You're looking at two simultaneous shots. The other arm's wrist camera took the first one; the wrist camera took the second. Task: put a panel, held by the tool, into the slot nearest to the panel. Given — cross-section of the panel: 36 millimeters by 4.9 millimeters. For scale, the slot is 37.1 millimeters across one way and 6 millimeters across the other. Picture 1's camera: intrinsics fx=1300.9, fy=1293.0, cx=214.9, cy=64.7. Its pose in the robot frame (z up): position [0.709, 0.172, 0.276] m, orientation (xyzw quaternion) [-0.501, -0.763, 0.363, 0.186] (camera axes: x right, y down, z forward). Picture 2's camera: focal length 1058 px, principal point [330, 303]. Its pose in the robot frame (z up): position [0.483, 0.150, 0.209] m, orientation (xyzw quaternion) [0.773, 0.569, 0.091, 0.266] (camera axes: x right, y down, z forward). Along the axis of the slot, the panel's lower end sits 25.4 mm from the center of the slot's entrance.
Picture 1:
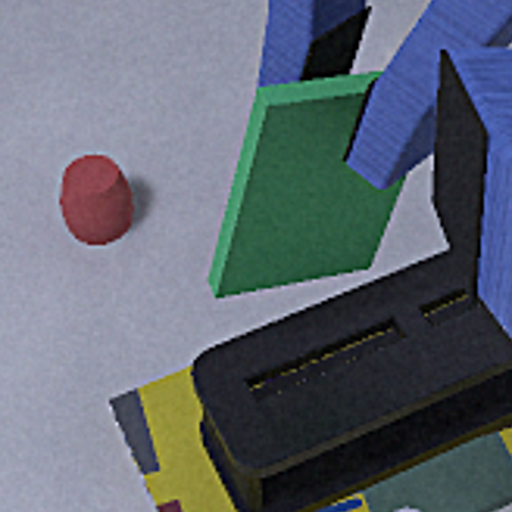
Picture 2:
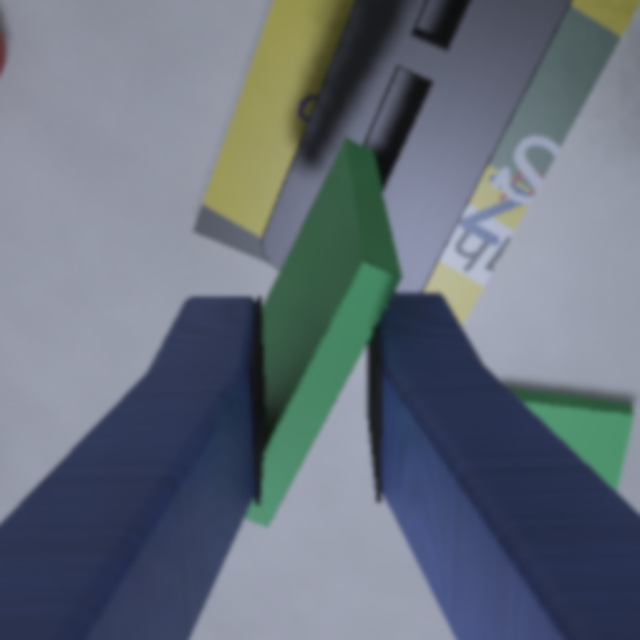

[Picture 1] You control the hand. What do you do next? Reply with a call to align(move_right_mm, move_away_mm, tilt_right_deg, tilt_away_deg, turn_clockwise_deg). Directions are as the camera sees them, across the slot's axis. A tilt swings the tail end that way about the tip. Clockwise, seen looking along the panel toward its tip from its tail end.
align(7.2, -3.2, -14, 1, -4)
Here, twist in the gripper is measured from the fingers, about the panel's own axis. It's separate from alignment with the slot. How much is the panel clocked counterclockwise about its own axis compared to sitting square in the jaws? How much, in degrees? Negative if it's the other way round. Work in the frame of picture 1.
-26
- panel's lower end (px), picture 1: [289, 275]
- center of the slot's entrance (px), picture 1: [327, 356]
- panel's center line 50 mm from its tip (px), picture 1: [343, 112]
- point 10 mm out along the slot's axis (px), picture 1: [326, 329]
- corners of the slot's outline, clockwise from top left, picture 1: [246, 378], [393, 316], [406, 335], [257, 399]
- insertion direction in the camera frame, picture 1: [0.08, 0.74, 0.67]
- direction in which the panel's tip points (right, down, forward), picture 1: [-0.16, 0.72, 0.67]
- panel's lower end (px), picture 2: [310, 239]
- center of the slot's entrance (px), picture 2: [374, 165]
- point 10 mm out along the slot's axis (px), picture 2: [367, 188]
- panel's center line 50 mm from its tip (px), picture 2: [312, 372]
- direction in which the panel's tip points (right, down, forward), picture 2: [-0.02, -0.38, 0.92]
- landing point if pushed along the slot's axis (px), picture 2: [335, 176]
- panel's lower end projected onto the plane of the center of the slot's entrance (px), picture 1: [294, 345]
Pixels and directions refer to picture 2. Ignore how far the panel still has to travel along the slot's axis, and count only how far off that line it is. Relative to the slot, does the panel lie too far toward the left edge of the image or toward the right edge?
It lies too far toward the left edge.
